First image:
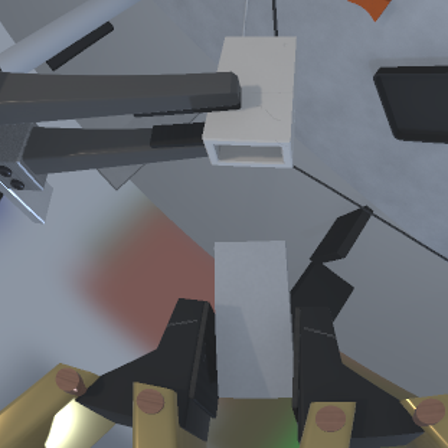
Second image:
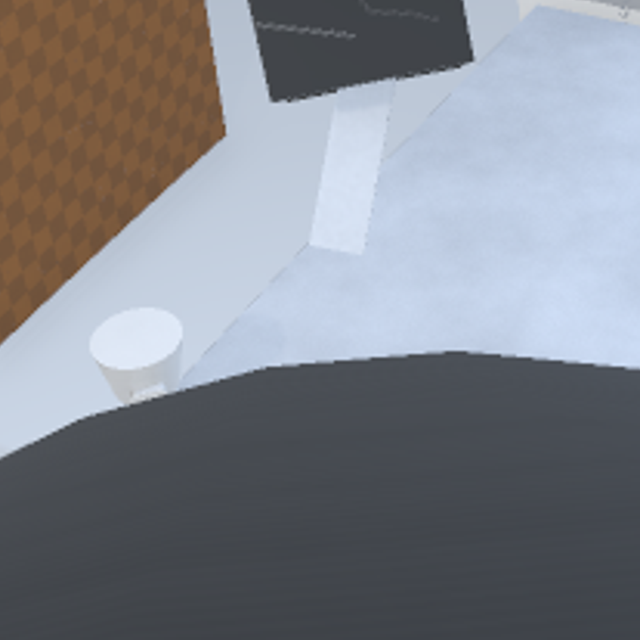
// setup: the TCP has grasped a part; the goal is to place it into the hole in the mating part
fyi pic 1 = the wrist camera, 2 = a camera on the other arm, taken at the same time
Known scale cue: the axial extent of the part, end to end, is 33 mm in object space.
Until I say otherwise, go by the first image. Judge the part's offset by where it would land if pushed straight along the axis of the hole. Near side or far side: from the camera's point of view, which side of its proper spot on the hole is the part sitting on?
Near side
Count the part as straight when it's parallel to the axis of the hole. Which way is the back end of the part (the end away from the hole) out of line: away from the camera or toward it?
Away from the camera
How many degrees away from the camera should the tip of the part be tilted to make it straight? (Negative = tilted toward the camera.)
10°
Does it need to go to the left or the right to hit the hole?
left
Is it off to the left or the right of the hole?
right
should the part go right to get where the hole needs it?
no
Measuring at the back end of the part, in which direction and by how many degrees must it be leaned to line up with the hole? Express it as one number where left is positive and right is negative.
+7°
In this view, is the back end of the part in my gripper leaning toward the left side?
No
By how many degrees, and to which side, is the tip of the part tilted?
7° to the left
